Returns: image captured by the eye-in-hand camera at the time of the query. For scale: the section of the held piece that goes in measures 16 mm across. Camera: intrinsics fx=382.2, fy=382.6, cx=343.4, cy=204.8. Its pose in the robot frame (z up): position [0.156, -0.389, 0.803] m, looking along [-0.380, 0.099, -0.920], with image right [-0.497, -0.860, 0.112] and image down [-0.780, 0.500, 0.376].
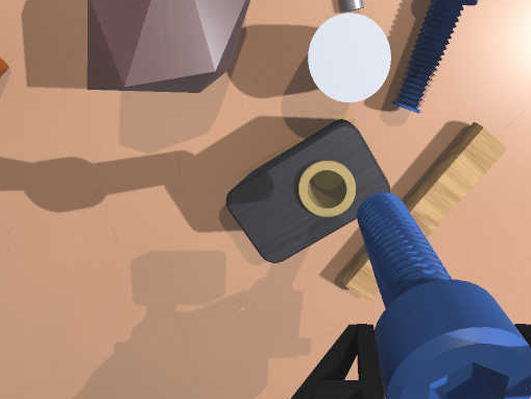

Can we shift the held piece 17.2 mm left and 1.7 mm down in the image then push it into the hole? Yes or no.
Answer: No. Swing the held piece's tail end 4.2° left and 8.9° up in the image, pivoting on its tip. Then make that move, and slide it straight in.
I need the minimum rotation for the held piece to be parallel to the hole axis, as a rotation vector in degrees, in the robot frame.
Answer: [1, 10, 0]
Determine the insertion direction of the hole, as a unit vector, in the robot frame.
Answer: [-0.15, 0.00, -0.99]
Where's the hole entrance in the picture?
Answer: [327, 189]
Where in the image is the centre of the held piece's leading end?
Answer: [380, 214]
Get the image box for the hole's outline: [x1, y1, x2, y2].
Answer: [307, 170, 346, 208]
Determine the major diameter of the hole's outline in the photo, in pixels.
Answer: 39 px
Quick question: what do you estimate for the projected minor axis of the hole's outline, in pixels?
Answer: 38 px
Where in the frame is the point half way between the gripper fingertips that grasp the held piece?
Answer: [440, 337]
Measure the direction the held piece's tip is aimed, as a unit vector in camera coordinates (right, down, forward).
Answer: [-0.11, -0.40, 0.91]
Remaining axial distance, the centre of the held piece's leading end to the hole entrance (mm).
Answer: Unclear from nearly end-on: probably 33 to 51 mm. A look from the side would help.
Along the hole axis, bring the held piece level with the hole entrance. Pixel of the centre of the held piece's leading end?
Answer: [367, 185]
